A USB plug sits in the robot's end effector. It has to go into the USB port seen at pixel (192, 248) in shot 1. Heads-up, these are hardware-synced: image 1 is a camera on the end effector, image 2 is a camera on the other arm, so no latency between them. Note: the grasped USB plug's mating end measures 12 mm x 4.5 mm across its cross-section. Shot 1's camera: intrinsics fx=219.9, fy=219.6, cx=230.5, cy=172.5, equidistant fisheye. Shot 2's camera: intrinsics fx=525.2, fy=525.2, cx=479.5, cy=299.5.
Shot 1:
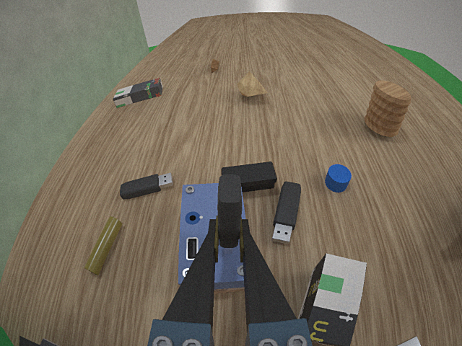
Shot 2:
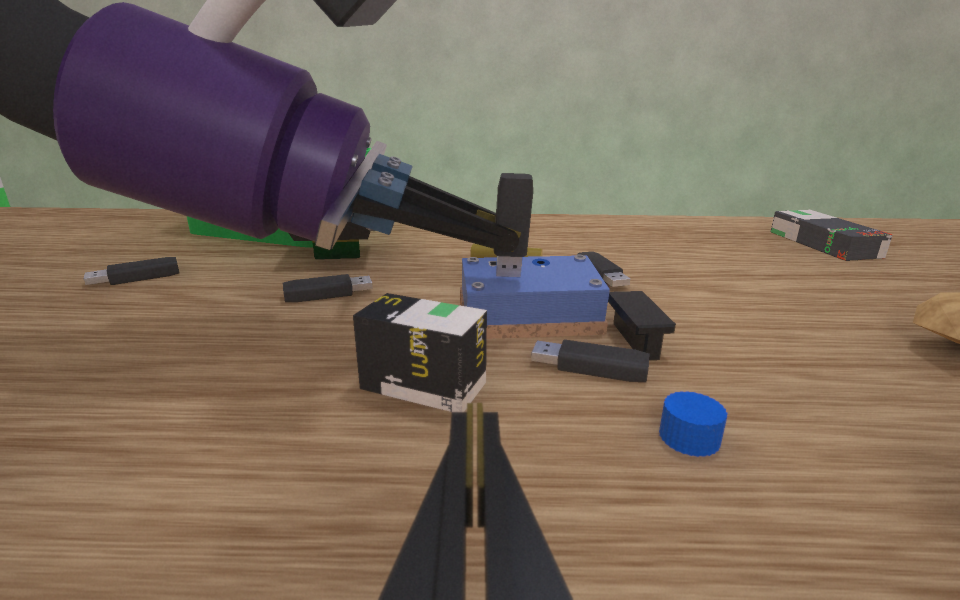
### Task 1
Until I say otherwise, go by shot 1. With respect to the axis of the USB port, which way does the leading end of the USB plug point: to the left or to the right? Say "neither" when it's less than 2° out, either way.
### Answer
neither
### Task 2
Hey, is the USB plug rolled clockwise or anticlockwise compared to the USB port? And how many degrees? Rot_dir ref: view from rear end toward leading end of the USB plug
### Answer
clockwise, 4°
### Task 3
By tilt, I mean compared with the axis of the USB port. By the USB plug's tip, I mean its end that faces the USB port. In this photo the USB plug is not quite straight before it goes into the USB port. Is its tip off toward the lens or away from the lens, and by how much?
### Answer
Toward the lens, 2°
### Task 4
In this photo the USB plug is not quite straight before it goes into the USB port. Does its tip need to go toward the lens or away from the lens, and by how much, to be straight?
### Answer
Away from the lens, 2°
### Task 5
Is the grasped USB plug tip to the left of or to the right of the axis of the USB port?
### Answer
right
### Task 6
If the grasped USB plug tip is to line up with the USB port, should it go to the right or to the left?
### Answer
left
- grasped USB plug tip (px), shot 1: (228, 244)
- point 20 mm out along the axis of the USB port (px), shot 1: (186, 233)
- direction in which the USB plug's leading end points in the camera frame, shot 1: [-0.02, 0.70, 0.72]
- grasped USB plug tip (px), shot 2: (508, 275)
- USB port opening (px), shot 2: (502, 263)
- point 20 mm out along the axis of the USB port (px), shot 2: (503, 227)
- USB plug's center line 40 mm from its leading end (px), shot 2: (514, 196)
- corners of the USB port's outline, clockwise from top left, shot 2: (489, 261), (513, 261), (515, 265), (490, 265)
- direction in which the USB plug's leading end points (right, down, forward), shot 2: [-0.05, 0.87, 0.49]
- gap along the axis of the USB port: 3.2 mm
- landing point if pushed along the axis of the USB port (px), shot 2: (507, 280)
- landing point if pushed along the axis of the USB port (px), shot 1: (228, 246)
